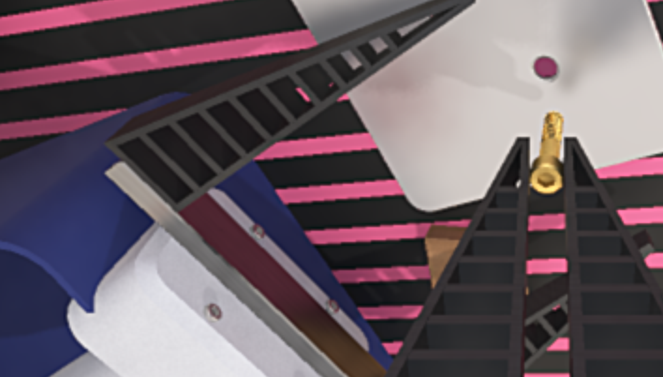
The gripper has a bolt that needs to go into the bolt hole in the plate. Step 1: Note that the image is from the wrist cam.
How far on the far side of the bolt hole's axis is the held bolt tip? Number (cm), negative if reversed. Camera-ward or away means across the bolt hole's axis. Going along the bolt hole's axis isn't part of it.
0.7
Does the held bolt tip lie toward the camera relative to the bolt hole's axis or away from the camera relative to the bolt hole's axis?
Away
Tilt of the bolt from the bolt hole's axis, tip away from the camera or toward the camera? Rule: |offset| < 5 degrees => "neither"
neither
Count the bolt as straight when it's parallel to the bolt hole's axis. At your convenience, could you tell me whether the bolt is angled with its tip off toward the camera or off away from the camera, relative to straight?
Away
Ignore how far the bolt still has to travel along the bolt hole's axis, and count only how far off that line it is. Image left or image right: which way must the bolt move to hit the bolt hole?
Image left
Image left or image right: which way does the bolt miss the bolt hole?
Image right
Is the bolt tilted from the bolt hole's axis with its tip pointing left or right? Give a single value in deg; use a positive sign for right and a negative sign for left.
-5
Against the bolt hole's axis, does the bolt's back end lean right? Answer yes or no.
Yes
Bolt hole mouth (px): [544, 69]
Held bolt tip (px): [554, 119]
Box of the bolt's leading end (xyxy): [544, 110, 563, 127]
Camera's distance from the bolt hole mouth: 20.0 cm
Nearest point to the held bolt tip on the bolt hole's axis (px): [537, 86]
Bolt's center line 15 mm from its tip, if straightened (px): [543, 149]
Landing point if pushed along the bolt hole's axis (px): [560, 101]
